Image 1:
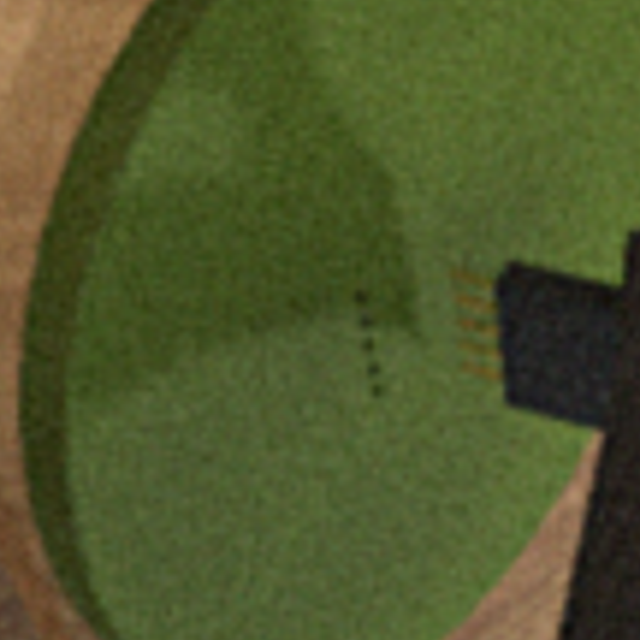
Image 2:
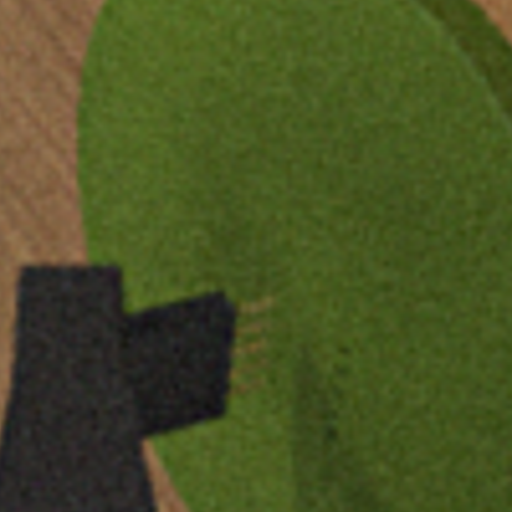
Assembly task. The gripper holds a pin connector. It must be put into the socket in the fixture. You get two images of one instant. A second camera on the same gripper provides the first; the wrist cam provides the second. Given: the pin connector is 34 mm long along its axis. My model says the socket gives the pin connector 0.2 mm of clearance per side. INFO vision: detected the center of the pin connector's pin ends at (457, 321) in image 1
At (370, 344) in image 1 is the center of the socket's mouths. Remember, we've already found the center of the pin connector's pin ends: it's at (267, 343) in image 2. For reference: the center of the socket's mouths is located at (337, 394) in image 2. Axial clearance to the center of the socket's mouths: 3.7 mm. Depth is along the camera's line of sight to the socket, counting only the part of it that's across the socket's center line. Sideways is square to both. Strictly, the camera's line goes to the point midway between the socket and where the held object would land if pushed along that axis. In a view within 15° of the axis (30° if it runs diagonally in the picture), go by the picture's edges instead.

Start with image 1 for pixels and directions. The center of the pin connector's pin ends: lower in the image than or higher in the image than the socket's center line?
higher
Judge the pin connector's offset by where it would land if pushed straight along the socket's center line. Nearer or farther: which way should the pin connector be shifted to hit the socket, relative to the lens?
Nearer
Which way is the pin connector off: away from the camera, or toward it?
away
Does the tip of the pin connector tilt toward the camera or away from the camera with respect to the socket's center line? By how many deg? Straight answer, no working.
toward, 5.9°
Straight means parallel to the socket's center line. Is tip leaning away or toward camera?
toward
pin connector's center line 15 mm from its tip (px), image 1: (578, 353)
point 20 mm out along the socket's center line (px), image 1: (521, 410)
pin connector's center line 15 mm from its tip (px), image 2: (162, 371)
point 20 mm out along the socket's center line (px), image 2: (209, 451)
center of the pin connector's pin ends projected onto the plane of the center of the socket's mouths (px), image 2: (289, 334)
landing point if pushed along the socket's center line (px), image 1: (431, 310)
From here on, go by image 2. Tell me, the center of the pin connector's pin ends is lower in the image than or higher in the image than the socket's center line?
higher
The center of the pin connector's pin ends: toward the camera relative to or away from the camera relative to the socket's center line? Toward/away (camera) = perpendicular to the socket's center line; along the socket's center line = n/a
away
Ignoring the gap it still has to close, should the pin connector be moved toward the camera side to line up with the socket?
Yes
